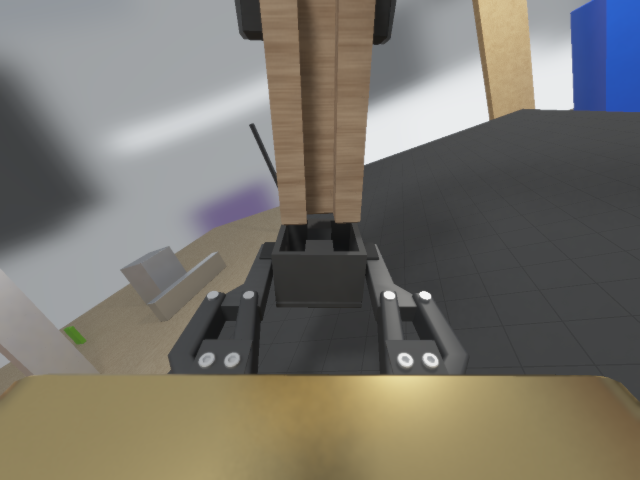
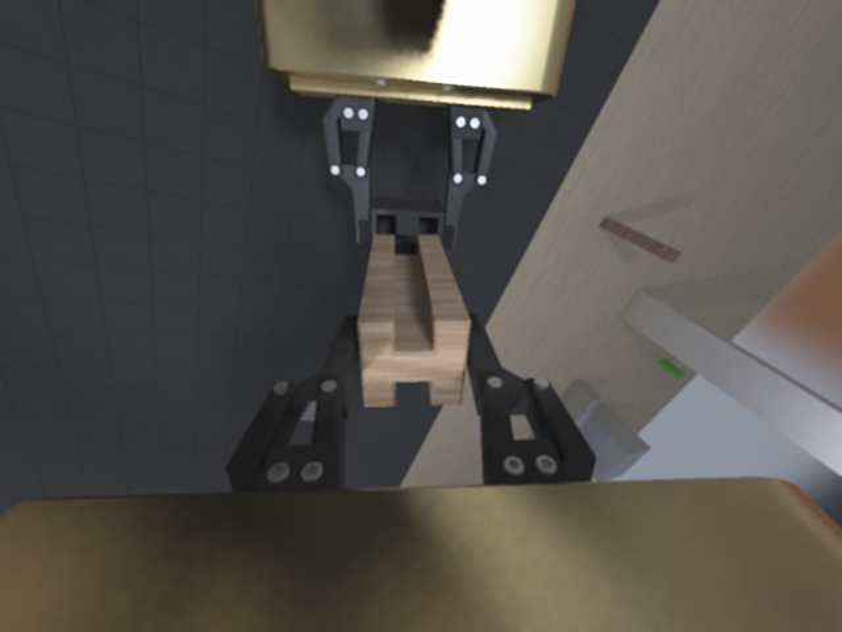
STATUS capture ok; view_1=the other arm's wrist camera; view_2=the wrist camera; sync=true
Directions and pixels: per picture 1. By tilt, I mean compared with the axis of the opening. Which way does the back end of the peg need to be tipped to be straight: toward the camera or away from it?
The back end needs to be tipped away from the camera.

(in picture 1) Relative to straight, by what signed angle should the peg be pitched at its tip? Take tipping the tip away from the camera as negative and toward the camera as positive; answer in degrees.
+3°

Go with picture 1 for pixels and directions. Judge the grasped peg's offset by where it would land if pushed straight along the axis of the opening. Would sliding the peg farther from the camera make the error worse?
Yes

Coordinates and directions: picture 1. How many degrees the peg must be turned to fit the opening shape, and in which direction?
3° clockwise

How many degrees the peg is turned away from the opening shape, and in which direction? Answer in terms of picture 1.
3° counterclockwise

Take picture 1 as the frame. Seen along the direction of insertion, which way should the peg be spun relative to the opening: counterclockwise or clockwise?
It should be spun clockwise.
